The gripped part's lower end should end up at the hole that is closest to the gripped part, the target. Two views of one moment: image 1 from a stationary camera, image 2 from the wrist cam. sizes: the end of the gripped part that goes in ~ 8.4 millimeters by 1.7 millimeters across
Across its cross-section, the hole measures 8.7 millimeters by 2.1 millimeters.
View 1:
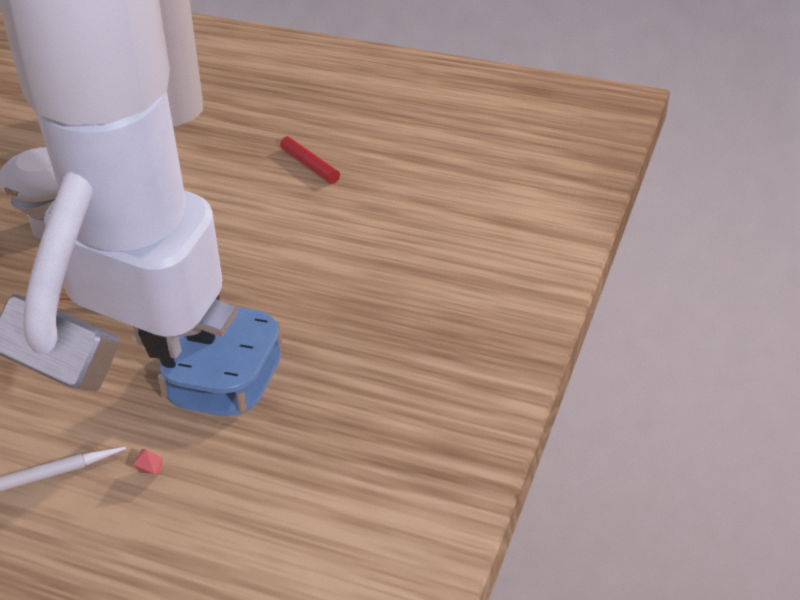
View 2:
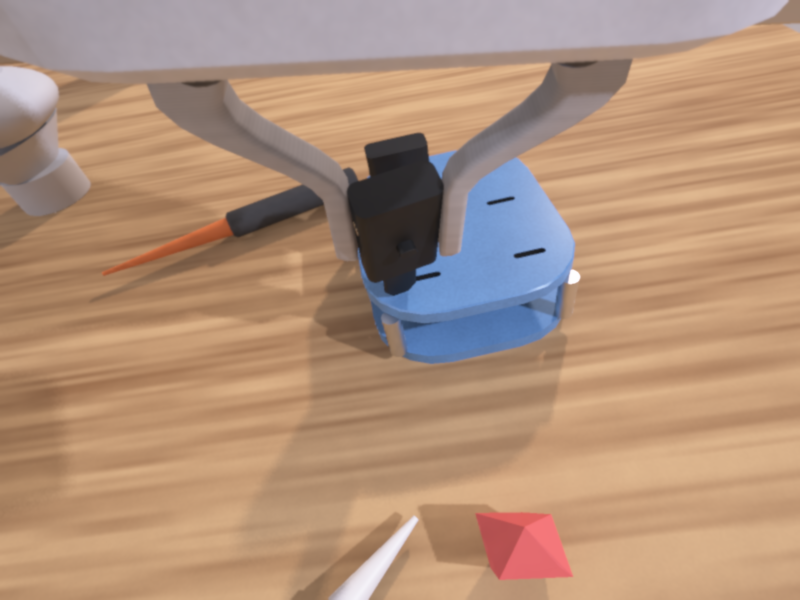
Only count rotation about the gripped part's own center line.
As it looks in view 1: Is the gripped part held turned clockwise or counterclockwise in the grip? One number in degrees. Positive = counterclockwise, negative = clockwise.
18
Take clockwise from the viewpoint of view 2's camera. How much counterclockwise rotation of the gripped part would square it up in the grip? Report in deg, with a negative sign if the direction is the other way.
-18
